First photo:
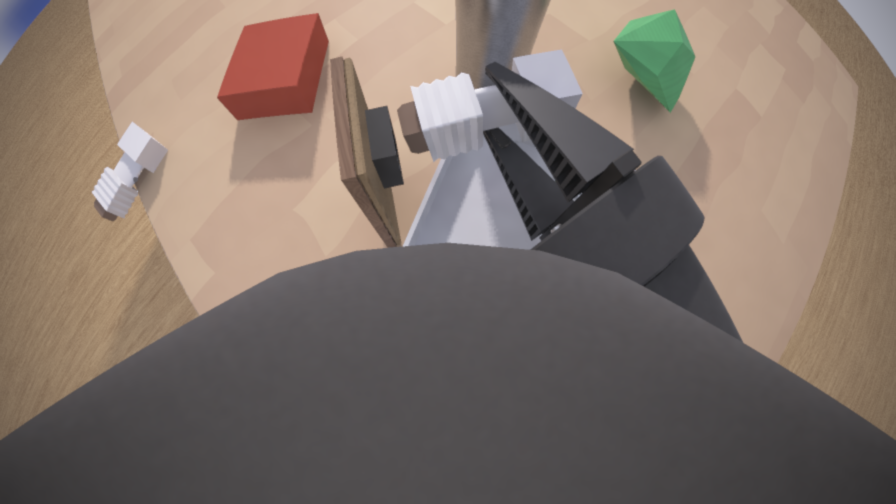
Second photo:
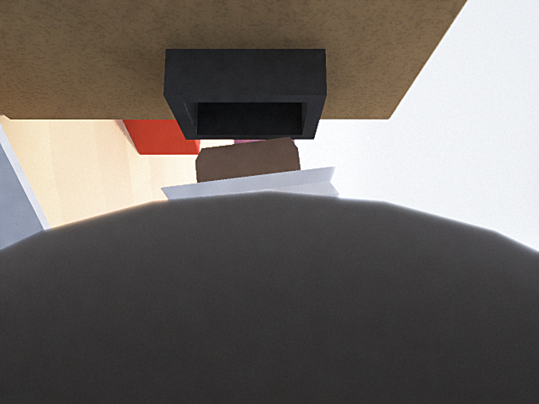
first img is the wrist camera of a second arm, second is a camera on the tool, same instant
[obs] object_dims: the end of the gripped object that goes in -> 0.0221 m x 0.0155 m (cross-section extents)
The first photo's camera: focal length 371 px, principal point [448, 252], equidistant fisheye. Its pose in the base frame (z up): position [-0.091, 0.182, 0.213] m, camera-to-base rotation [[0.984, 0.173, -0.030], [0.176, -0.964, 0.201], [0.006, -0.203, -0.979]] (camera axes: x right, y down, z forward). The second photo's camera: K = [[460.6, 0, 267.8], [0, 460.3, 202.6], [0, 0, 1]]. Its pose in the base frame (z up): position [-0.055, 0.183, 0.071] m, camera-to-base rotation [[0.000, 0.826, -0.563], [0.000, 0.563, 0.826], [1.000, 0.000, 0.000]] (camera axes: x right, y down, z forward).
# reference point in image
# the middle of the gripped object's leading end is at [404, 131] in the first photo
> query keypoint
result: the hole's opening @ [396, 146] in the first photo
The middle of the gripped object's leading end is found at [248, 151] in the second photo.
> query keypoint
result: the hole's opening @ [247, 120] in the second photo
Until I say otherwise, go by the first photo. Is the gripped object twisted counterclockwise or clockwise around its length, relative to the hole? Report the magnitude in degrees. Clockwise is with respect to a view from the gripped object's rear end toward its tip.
counterclockwise, 4 degrees
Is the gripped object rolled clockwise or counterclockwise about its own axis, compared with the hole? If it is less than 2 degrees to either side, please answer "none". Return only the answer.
counterclockwise
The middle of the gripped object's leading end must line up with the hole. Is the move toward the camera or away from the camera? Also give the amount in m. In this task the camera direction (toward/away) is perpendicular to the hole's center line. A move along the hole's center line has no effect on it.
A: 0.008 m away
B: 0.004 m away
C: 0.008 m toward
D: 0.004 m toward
D
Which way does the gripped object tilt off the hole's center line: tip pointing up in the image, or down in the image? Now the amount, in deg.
down, 5 degrees
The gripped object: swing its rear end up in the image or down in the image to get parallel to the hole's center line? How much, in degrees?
down, 5 degrees
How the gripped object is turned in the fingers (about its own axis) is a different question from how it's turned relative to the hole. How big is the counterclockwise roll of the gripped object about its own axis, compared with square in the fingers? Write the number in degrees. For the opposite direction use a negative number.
3
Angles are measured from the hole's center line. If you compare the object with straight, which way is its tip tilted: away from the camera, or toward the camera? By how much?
Away from the camera, 4 degrees
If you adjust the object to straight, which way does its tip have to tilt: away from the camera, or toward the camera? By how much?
Toward the camera, 4 degrees
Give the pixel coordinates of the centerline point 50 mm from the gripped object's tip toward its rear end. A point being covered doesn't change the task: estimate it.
[510, 104]
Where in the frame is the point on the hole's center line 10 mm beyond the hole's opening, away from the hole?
[418, 142]
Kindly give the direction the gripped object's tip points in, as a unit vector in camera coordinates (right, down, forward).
[-0.96, 0.26, 0.05]
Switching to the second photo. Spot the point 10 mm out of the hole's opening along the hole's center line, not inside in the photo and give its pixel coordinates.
[247, 164]
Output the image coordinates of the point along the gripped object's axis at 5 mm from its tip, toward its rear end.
[250, 172]
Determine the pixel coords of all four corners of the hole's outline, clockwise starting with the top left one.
[183, 102], [308, 102], [302, 135], [197, 135]
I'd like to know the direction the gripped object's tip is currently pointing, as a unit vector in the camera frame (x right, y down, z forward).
[-0.11, -0.98, 0.17]
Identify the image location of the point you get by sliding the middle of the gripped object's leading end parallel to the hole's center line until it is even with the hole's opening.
[248, 131]
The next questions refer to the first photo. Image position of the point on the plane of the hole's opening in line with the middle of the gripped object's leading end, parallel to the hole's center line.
[393, 133]
